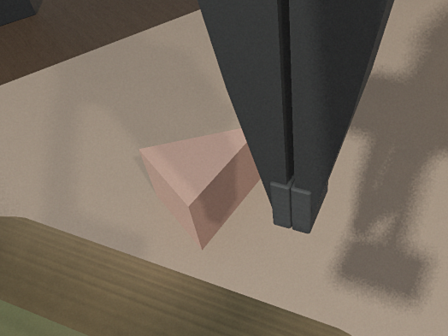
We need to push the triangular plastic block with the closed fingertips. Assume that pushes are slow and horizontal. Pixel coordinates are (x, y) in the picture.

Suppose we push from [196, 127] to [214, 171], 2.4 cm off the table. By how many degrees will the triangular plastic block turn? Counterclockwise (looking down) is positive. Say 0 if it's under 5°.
-32
